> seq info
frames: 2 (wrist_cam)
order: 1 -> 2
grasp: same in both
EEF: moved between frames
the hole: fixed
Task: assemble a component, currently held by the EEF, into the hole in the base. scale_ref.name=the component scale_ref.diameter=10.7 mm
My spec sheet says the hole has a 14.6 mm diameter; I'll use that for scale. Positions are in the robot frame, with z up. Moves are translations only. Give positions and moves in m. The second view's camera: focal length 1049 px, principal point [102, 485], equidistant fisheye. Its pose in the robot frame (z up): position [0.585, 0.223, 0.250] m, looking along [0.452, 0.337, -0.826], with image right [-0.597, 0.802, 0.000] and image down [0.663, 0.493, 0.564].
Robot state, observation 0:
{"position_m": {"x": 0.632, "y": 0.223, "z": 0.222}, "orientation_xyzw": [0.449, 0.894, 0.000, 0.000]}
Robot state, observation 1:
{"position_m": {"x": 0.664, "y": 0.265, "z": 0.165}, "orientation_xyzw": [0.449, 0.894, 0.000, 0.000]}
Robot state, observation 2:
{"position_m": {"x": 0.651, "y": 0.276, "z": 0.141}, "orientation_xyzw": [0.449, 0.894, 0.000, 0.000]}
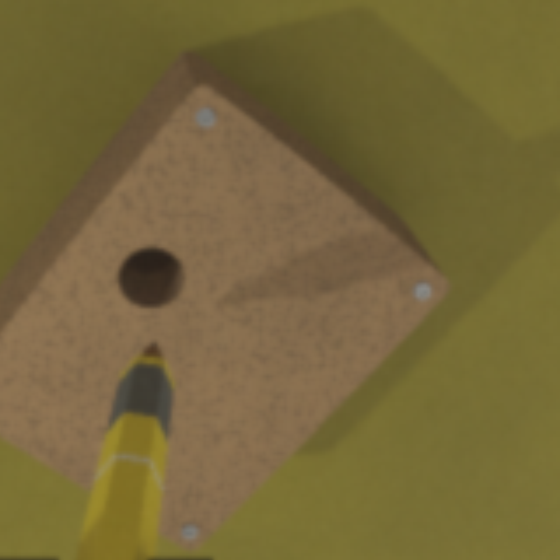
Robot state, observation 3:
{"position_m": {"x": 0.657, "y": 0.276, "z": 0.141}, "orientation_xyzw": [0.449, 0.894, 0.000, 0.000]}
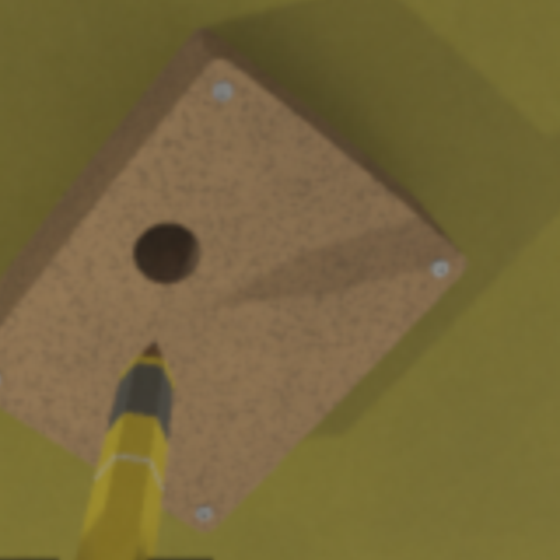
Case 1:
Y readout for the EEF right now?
0.276
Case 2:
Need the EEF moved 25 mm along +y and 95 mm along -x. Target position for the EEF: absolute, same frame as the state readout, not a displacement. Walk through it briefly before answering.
Now at {"x": 0.657, "y": 0.276, "z": 0.141}
Move by {"x": -0.095, "y": 0.025, "z": 0.000}
x: 0.657 - 0.095 = 0.562
y: 0.276 + 0.025 = 0.301
z: 0.141 + 0.000 = 0.141
Final answer: {"x": 0.562, "y": 0.301, "z": 0.141}
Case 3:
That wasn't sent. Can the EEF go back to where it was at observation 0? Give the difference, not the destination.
{"x": -0.025, "y": -0.053, "z": 0.081}
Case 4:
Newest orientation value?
[0.449, 0.894, 0.000, 0.000]
